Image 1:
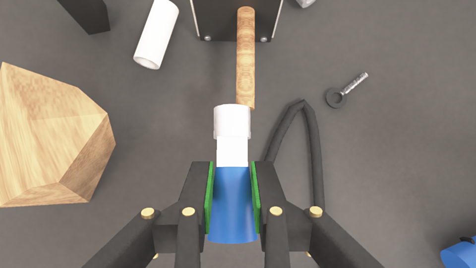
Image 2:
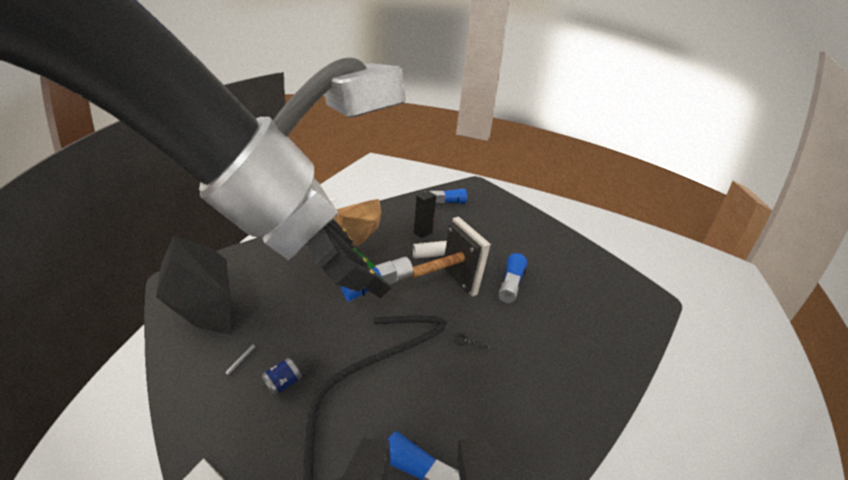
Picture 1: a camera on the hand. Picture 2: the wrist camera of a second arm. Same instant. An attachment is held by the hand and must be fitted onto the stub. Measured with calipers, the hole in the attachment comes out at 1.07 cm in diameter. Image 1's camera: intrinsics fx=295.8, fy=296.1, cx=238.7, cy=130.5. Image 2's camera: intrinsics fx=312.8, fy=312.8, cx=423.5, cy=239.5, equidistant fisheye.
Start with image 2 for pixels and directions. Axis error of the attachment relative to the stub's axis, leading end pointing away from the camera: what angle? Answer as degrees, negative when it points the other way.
-0.7
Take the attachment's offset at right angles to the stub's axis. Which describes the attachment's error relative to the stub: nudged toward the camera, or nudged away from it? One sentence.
It's nudged away from the camera.
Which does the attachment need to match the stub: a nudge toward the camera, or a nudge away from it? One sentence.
It needs a nudge toward the camera.
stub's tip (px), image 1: [245, 109]
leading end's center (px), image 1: [232, 108]
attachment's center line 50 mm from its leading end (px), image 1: [232, 205]
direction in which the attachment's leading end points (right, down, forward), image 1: [-0.01, -0.99, 0.16]
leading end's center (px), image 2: [408, 266]
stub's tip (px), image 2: [412, 272]
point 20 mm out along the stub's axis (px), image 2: [392, 278]
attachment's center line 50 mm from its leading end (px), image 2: [359, 282]
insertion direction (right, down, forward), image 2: [0.86, -0.23, 0.45]
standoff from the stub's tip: 1 mm
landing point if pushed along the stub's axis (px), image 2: [408, 266]
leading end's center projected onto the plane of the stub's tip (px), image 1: [232, 107]
